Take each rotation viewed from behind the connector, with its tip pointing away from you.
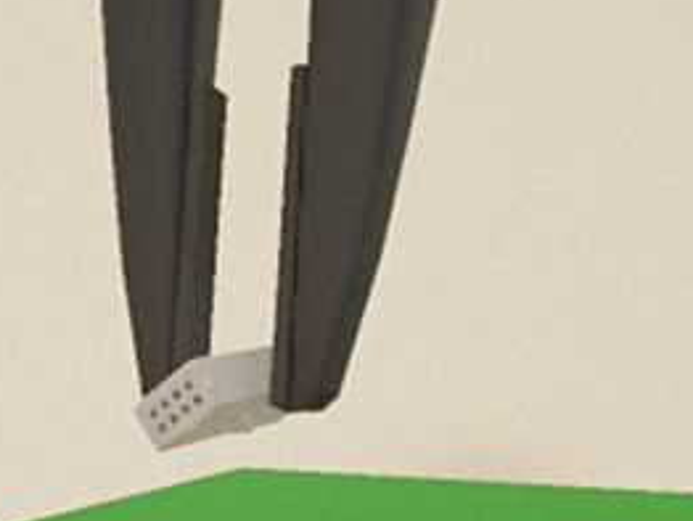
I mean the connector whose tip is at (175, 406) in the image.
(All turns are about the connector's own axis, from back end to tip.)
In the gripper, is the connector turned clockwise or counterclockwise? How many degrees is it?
Clockwise, 32.0°
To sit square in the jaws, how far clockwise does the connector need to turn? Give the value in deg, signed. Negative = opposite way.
-32.0
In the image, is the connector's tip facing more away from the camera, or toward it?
Toward
